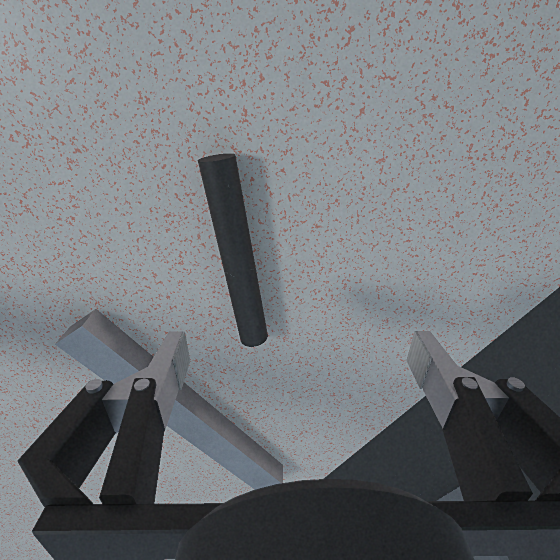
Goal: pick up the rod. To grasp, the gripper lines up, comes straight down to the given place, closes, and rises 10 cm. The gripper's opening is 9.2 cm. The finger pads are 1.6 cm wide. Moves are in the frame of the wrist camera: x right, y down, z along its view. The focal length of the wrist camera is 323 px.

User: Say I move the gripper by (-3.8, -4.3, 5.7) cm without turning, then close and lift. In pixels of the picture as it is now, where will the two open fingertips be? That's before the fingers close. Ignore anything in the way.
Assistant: (149, 252) and (306, 252)

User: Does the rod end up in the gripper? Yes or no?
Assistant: Yes
